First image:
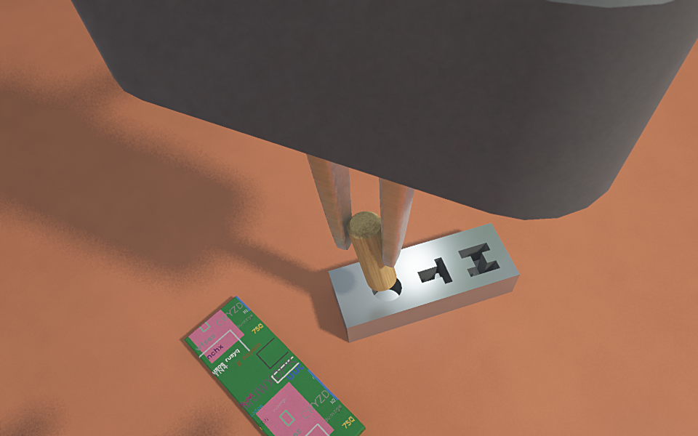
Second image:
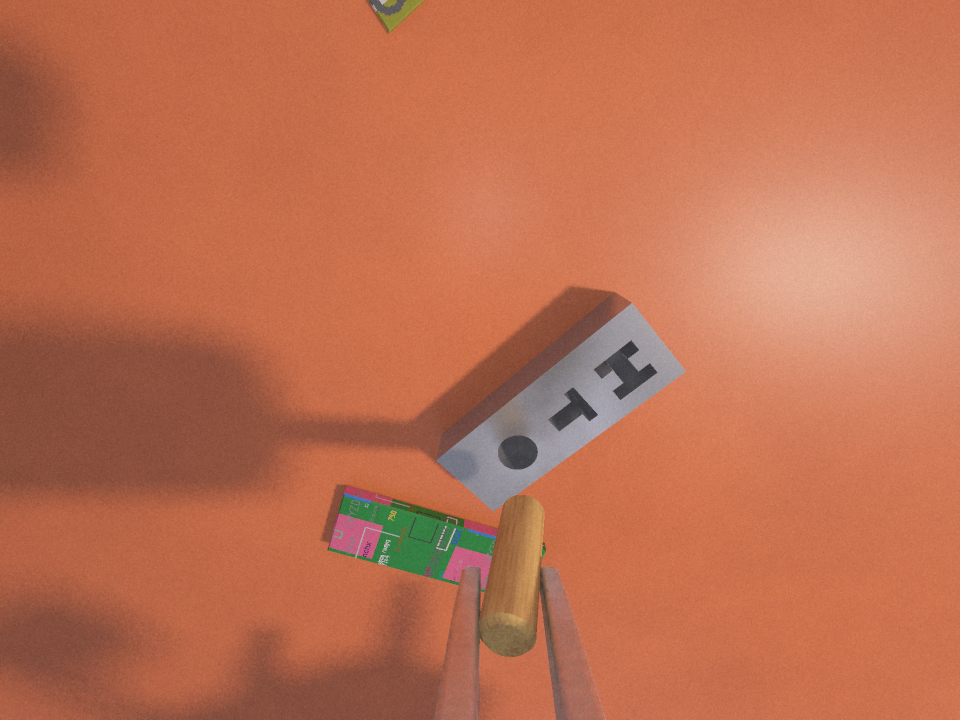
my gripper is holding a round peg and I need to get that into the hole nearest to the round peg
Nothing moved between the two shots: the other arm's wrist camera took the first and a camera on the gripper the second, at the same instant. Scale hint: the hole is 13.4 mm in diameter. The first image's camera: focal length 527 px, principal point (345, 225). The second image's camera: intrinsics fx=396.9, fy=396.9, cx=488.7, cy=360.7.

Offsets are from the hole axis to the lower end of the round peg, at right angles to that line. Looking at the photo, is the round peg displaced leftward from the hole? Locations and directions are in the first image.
Yes
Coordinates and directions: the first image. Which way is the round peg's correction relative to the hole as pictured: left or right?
Right
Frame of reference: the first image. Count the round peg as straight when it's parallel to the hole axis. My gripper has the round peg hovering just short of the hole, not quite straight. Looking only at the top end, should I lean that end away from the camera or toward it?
Toward the camera.
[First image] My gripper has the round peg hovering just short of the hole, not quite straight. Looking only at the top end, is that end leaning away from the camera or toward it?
Away from the camera.
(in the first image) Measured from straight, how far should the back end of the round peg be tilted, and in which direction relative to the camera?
4°, toward the camera
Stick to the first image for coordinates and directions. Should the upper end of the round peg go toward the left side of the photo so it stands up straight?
No
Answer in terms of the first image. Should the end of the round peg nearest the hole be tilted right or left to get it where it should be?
left
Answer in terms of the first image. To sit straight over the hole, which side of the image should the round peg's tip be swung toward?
Left
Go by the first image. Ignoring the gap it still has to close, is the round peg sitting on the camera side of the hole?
Yes
